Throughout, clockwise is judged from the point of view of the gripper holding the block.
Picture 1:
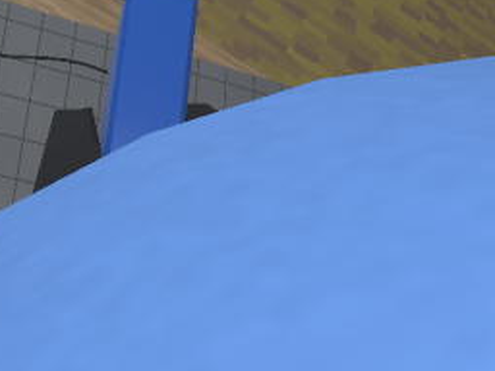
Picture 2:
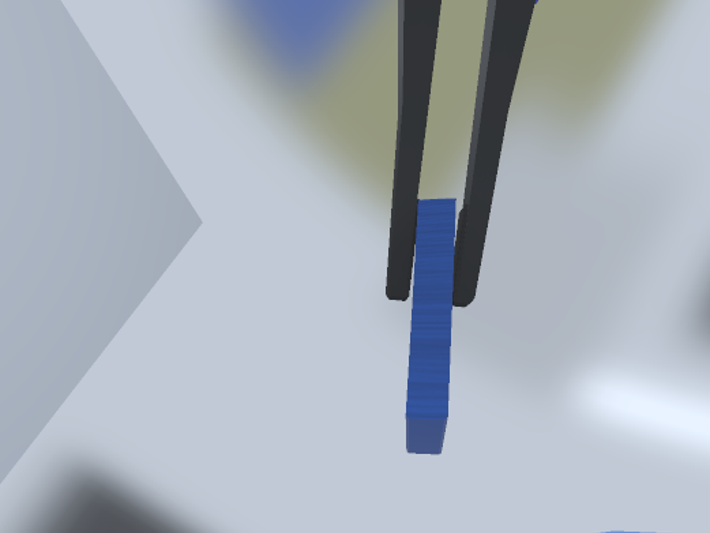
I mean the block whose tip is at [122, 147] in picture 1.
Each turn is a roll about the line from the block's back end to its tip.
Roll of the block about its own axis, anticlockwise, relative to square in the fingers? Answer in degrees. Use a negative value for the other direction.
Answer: -12
